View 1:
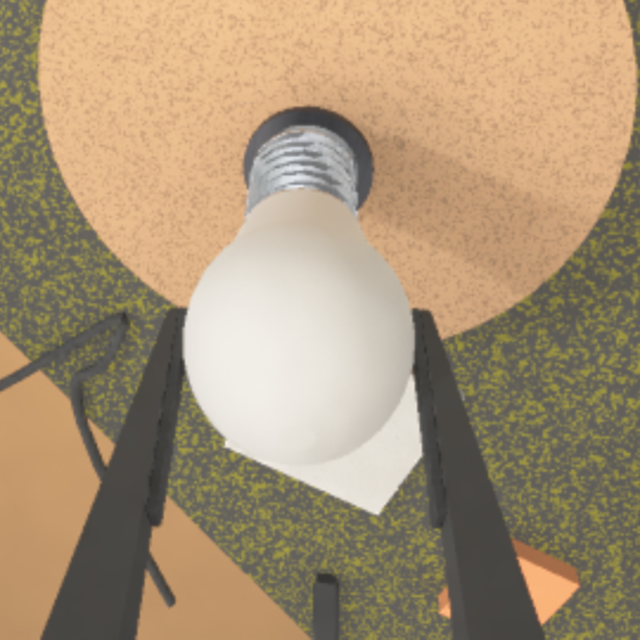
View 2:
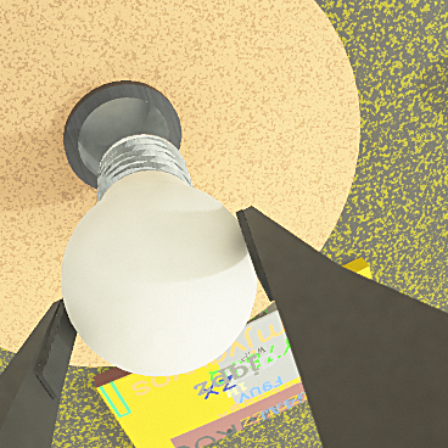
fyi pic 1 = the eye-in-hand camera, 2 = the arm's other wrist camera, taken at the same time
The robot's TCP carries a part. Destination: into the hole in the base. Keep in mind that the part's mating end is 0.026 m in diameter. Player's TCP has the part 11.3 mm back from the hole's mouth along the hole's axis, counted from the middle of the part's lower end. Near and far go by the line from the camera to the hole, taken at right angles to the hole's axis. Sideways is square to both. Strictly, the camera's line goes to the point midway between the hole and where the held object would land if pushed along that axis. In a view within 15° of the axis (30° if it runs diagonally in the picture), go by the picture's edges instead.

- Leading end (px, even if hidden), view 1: (302, 171)
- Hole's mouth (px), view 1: (307, 171)
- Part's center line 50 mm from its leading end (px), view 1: (299, 322)
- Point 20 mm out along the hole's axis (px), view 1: (298, 210)
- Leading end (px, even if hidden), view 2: (141, 173)
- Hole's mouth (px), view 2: (124, 140)
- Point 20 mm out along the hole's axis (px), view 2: (138, 171)
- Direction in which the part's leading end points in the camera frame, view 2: [-0.09, -0.42, 0.90]
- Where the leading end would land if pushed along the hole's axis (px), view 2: (133, 156)
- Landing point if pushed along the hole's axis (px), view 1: (307, 151)

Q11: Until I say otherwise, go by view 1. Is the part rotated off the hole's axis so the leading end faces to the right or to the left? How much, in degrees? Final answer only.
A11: Left, 7°

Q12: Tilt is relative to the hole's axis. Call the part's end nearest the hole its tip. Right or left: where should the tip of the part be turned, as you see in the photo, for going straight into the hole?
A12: right

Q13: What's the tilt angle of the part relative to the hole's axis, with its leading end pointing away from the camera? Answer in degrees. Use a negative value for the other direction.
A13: -5

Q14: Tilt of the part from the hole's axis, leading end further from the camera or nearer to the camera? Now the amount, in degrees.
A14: Nearer, 5°

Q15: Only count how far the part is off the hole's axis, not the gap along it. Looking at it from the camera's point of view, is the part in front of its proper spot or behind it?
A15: front

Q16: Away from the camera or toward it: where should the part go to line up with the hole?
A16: Away from it
